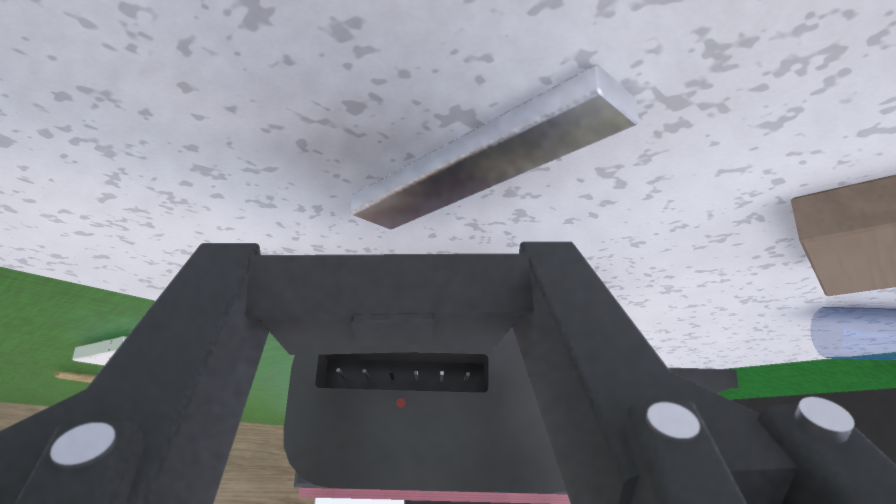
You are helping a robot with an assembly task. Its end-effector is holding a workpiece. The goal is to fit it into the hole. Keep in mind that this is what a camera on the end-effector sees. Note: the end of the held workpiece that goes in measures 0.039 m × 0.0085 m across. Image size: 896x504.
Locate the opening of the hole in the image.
(402,370)
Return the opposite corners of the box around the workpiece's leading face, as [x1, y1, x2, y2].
[287, 307, 495, 355]
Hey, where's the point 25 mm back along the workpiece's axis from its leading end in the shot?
(393,292)
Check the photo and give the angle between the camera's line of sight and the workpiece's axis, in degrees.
13°
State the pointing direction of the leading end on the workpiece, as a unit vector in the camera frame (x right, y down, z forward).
[-0.09, 0.36, 0.93]
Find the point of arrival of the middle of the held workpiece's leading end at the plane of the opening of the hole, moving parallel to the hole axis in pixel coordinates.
(400,356)
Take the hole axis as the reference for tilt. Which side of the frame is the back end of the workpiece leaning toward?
Right
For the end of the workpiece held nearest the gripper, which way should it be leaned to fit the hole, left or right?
left
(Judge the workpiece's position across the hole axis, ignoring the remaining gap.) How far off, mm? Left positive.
1 mm
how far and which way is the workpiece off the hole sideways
1 mm left
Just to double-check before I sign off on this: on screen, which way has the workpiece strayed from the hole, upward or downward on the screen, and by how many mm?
Upward, 3 mm
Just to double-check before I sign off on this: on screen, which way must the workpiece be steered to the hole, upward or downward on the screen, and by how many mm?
Downward, 3 mm
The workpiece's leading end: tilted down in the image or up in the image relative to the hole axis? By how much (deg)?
0°
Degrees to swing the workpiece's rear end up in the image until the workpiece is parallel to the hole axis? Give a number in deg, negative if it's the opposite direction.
0
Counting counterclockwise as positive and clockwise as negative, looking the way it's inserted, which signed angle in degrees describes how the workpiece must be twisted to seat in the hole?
-4°
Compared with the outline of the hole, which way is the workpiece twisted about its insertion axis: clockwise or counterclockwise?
It's twisted counterclockwise.
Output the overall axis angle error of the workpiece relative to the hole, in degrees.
4°
